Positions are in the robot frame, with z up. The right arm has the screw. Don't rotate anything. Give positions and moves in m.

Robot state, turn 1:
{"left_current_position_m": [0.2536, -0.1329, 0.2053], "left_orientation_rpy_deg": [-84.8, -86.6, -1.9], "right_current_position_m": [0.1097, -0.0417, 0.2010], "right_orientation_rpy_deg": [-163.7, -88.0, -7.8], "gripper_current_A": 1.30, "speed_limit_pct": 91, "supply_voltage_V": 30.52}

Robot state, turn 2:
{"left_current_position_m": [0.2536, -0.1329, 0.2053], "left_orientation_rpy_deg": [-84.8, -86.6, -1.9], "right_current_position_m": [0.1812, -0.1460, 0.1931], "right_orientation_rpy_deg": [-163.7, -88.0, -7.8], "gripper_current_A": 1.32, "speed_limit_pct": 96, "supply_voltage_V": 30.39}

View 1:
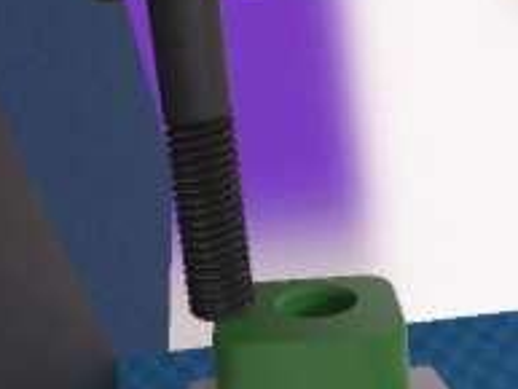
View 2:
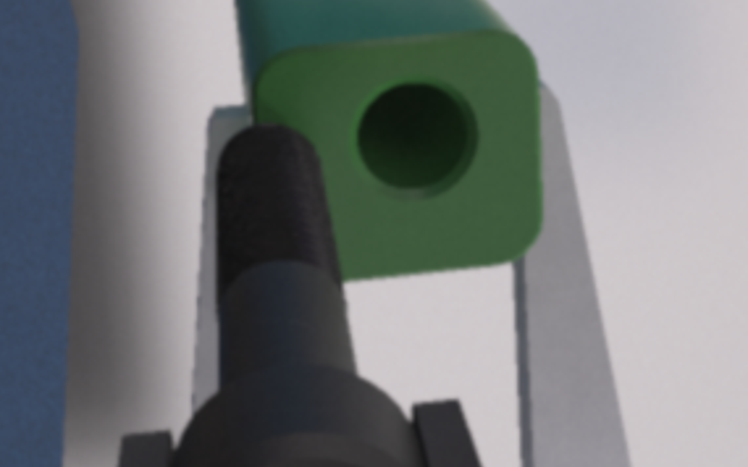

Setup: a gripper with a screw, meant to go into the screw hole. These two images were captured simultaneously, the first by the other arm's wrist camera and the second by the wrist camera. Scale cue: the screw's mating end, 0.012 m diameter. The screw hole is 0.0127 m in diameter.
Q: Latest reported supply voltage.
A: 30.39 V
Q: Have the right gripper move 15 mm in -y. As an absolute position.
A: [0.1812, -0.1610, 0.1931]
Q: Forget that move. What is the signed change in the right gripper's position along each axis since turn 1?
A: [0.0715, -0.1043, -0.0079]
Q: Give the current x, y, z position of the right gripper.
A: [0.1812, -0.1460, 0.1931]
